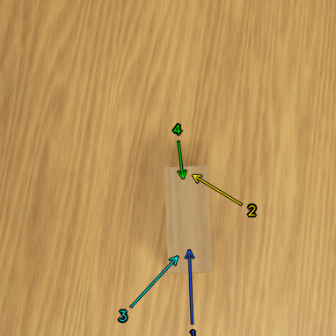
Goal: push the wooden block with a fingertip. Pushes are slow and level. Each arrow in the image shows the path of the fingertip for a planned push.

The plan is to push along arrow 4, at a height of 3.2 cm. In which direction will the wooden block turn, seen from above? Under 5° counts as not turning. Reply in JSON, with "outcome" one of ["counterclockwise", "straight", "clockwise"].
{"outcome": "straight"}

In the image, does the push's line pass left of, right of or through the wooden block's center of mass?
Through it

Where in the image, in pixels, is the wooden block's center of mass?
[188, 222]
